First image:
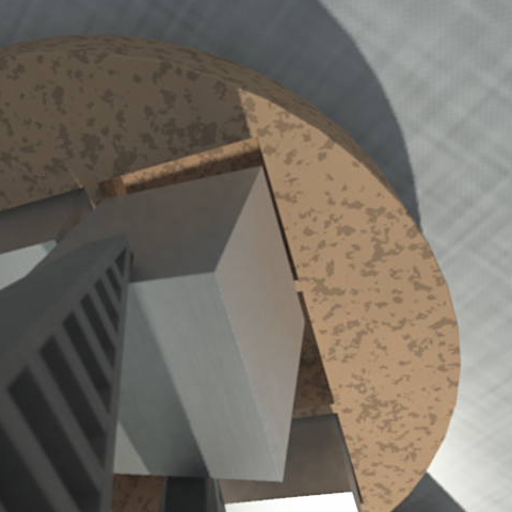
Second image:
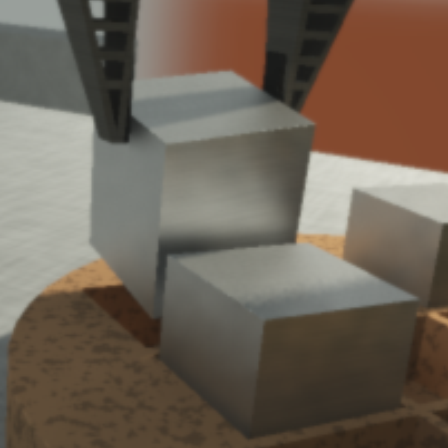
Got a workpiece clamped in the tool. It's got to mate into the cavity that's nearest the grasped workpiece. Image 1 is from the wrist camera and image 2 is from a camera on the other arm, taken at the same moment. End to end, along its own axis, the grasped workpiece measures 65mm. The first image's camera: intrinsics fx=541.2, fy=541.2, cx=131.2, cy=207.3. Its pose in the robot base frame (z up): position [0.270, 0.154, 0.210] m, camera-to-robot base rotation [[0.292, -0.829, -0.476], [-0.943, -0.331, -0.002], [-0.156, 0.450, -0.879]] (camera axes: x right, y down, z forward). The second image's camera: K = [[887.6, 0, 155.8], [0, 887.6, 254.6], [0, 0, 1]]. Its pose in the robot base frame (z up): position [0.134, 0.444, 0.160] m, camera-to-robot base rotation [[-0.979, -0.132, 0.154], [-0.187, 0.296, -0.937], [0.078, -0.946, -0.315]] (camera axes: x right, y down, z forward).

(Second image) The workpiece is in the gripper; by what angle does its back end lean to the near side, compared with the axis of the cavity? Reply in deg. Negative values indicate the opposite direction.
12
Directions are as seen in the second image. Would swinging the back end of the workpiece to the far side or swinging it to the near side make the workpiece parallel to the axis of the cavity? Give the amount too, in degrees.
12 degrees to the far side
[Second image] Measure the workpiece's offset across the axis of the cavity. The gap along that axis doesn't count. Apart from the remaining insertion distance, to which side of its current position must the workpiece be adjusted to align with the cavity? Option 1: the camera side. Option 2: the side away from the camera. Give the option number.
1
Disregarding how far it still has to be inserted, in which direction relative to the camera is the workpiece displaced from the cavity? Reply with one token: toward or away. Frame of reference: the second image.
away
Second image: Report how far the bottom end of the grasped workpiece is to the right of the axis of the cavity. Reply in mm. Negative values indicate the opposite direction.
0.6
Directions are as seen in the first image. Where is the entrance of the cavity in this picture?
(199, 232)
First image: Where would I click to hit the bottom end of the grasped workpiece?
(202, 258)
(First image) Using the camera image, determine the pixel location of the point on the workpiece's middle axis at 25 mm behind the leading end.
(182, 297)
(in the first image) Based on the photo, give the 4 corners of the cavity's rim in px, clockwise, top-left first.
(96, 183), (257, 136), (299, 279), (151, 310)
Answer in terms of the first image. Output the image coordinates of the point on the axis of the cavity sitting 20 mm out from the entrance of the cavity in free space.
(196, 261)
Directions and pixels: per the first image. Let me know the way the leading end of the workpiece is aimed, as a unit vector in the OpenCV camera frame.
[0.35, -0.40, 0.85]
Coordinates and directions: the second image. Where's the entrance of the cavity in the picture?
(180, 307)
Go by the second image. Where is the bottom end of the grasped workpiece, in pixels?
(186, 265)
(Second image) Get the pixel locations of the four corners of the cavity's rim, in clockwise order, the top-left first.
(80, 288), (207, 275), (287, 328), (146, 348)
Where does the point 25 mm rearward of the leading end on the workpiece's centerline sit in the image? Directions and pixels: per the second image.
(191, 207)
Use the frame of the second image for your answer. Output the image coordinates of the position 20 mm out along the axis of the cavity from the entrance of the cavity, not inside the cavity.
(185, 258)
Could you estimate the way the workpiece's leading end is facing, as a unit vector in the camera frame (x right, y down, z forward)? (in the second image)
[-0.07, 0.86, 0.50]
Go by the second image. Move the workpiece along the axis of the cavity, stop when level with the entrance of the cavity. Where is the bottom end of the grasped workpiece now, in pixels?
(182, 306)
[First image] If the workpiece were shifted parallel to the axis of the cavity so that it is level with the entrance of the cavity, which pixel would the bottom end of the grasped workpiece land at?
(203, 234)
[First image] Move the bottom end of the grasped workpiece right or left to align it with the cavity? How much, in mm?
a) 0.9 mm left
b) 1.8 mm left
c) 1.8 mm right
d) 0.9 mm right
b
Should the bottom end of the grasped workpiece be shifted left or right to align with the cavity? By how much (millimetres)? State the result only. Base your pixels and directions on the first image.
1.8 mm left
